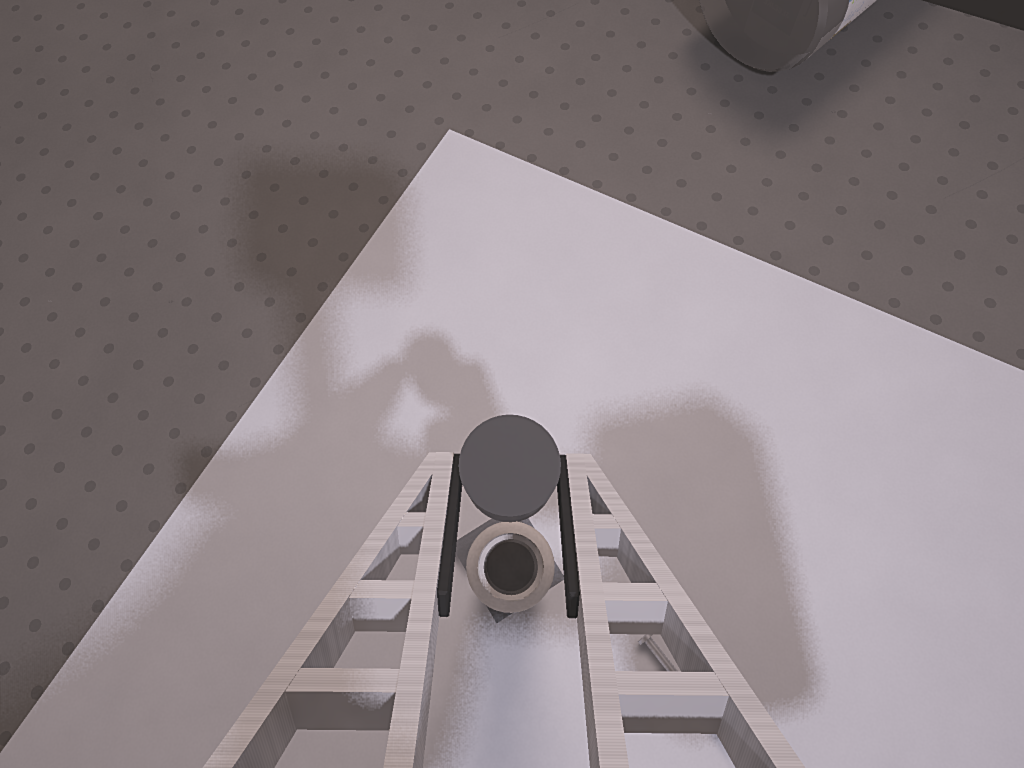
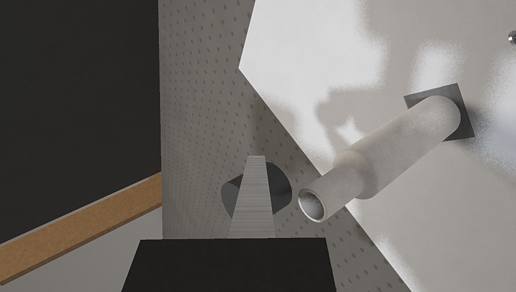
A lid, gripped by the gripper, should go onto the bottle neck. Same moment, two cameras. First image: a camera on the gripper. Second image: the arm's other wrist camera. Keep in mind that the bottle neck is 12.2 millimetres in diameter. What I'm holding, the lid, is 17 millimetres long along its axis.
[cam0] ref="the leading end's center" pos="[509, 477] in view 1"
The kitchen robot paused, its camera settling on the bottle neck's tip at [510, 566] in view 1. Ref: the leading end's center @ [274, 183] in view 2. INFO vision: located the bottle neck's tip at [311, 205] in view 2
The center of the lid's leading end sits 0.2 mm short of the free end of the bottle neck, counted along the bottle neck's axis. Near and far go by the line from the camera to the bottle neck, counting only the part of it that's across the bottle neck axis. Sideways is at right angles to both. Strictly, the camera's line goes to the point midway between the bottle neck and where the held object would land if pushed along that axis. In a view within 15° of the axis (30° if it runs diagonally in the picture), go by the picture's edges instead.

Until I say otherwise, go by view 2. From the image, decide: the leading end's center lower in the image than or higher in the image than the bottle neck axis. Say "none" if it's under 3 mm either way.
Higher

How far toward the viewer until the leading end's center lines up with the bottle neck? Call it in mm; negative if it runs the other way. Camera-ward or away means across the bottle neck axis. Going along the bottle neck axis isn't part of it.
10.6

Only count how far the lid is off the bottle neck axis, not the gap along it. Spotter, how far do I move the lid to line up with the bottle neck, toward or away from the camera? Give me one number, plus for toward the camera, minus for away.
+10.6 mm

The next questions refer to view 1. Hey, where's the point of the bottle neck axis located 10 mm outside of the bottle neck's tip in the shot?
[510, 567]

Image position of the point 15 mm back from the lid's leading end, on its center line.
[509, 466]

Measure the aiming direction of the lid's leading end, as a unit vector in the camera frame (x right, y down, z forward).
[0.00, 0.25, 0.97]

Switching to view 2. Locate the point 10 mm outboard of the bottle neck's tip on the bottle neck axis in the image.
[290, 221]

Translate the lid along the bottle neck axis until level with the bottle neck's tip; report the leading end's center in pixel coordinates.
[275, 183]

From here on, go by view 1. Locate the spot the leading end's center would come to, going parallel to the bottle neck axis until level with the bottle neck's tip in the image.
[509, 477]
